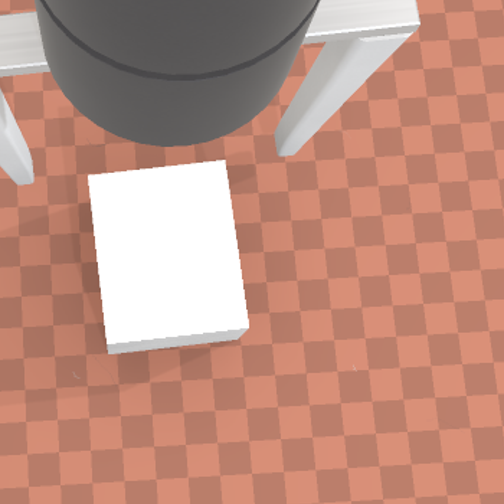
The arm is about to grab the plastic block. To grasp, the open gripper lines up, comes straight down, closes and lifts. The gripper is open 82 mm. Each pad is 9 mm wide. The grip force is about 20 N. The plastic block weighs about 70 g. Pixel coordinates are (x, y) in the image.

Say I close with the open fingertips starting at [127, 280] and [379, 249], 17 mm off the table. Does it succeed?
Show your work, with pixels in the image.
Way in: a finger hits the plastic block at [123, 257].
Answer: No.
